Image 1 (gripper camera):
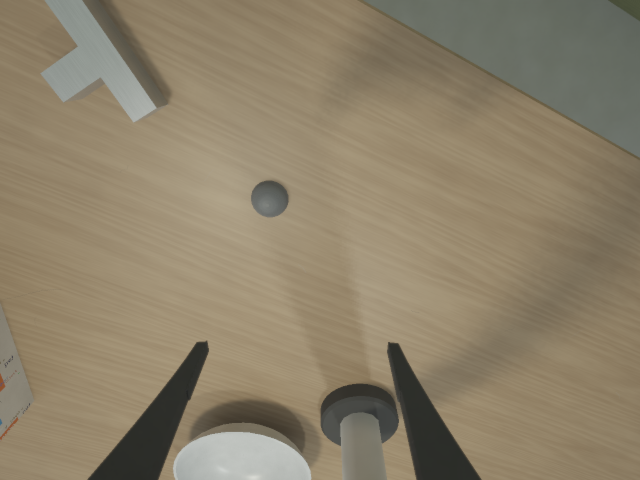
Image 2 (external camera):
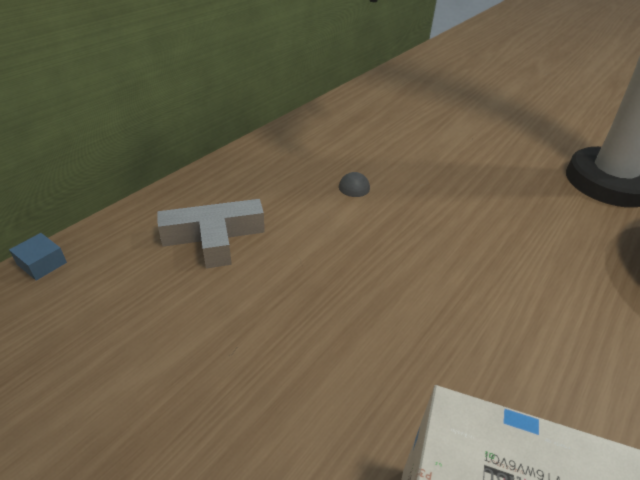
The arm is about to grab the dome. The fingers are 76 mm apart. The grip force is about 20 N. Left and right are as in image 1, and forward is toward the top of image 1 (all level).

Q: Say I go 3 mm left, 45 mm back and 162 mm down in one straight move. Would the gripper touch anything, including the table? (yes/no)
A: no
